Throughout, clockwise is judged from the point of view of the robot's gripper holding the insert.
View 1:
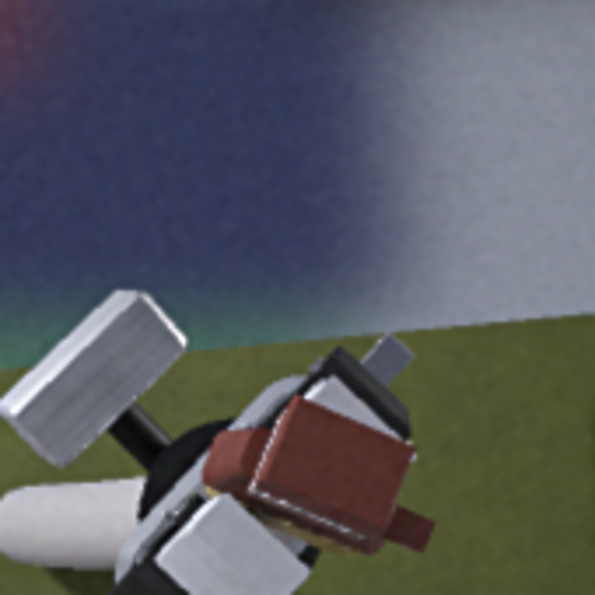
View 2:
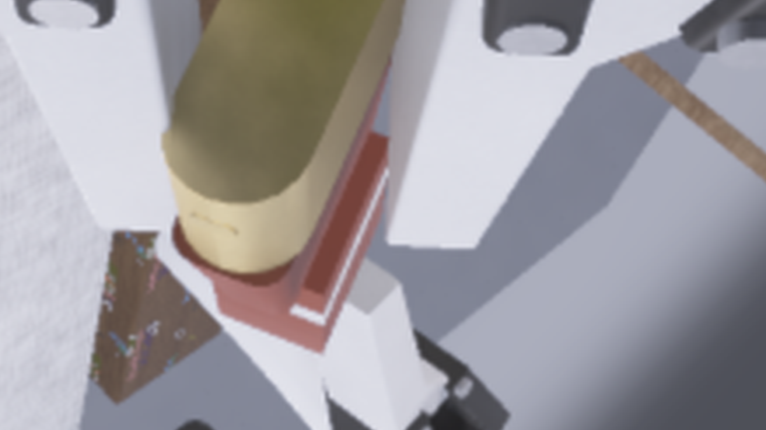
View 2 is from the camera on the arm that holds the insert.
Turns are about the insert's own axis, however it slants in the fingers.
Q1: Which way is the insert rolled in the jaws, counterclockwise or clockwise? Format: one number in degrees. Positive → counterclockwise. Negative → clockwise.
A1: -19.8
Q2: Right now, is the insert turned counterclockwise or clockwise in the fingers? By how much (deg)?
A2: clockwise, 19.8 deg
